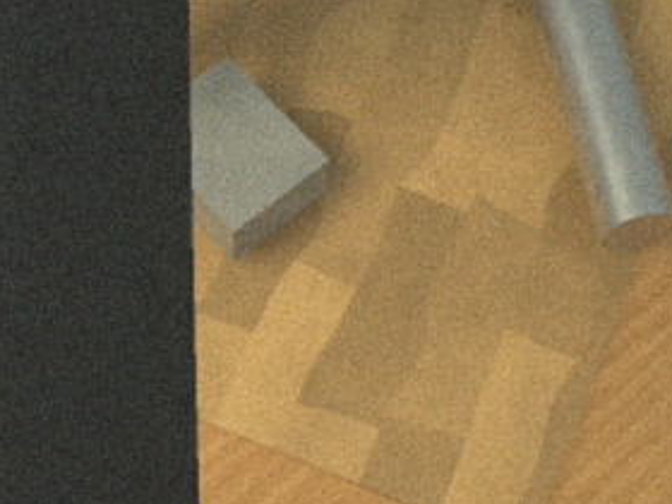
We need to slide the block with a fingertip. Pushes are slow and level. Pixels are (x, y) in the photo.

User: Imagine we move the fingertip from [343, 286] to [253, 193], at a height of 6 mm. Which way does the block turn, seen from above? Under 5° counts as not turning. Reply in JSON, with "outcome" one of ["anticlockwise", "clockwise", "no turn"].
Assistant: {"outcome": "no turn"}
